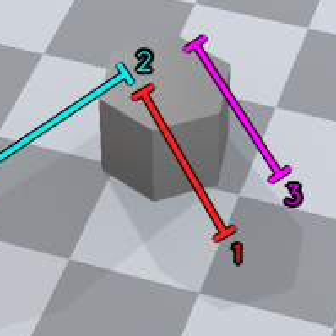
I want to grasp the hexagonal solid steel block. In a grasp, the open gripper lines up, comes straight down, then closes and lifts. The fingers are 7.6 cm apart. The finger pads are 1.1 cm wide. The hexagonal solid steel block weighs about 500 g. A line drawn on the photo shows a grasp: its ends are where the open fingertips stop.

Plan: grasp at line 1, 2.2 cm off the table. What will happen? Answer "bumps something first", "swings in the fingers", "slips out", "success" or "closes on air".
bumps something first
